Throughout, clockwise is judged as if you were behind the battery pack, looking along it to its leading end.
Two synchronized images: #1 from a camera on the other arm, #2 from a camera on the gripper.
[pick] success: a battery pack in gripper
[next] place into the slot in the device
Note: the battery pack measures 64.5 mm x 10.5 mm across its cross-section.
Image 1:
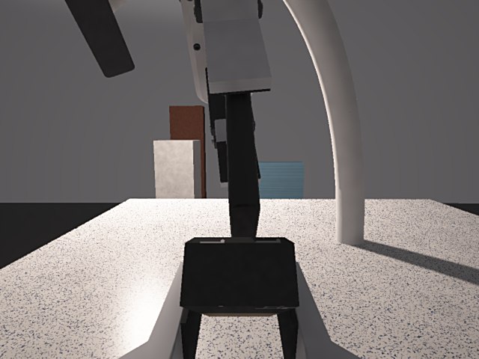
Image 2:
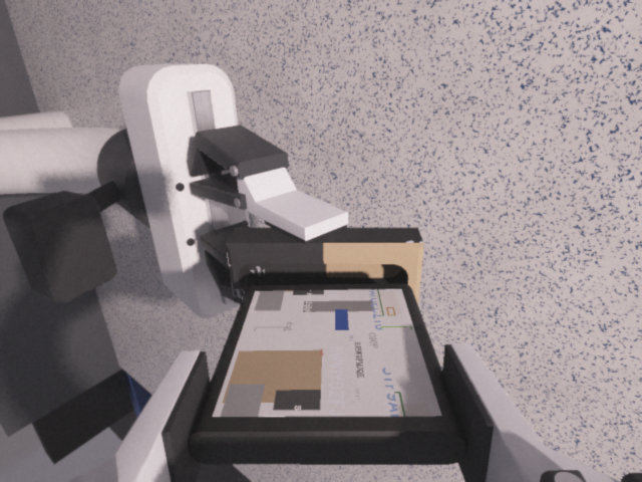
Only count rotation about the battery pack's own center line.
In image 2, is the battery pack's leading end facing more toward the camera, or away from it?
away
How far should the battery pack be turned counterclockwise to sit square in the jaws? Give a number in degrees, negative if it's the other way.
0
